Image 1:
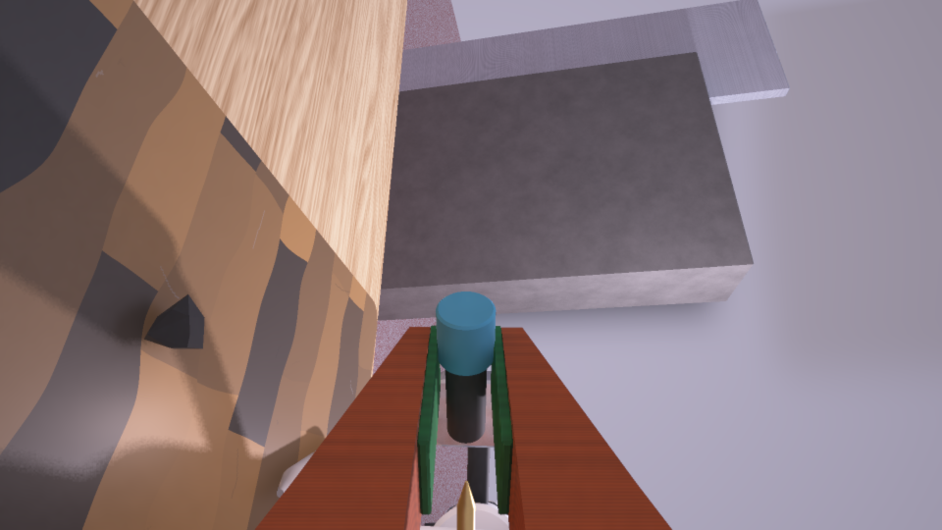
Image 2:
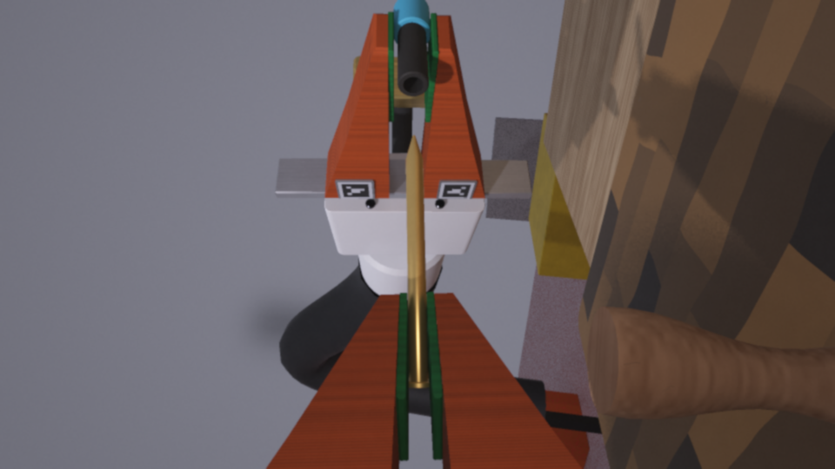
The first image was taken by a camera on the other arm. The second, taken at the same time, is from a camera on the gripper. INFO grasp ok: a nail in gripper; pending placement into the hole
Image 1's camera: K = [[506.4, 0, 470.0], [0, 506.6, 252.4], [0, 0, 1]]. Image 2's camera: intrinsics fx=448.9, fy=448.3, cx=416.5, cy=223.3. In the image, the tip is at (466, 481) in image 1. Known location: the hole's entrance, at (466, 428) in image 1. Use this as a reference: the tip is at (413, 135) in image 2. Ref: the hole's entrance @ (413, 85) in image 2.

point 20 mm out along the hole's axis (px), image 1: (466, 477)
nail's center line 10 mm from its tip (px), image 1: (465, 514)
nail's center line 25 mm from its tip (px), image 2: (415, 221)
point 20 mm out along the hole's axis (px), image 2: (414, 134)
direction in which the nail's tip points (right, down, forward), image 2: [-0.02, -0.97, 0.23]
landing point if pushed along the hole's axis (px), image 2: (412, 92)
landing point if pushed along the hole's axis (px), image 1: (466, 437)
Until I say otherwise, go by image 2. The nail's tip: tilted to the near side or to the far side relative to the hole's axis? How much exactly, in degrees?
18.8° to the near side
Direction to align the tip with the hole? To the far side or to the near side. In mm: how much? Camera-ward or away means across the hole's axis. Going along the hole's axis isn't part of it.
2.7 mm to the near side
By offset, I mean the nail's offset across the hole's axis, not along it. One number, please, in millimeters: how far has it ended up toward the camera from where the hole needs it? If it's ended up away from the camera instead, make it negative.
-2.7 mm
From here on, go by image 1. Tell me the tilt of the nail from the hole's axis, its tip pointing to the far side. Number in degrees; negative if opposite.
18.8
